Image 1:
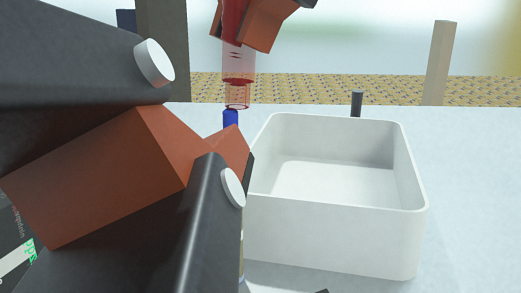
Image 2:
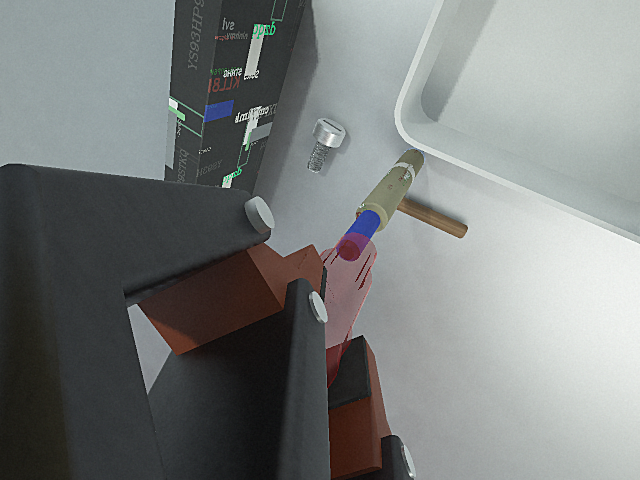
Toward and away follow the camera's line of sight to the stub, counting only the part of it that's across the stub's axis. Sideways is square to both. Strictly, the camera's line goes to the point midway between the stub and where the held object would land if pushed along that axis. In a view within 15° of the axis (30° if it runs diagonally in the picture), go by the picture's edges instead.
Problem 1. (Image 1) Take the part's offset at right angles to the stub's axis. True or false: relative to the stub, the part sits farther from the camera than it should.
True

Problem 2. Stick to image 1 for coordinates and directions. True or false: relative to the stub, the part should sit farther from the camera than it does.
False

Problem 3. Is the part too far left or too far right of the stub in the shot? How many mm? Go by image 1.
Right, 4 mm

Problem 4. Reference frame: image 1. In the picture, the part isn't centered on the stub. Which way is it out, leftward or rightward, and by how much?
Rightward, 4 mm

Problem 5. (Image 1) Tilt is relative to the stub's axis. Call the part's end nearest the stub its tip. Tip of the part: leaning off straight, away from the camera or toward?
Toward

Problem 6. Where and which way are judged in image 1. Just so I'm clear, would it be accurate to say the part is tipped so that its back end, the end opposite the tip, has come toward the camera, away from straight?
No

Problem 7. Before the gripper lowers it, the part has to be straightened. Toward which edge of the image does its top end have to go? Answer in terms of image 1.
Left

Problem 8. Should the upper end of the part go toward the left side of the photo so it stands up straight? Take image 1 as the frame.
Yes

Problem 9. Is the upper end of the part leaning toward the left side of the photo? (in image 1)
No
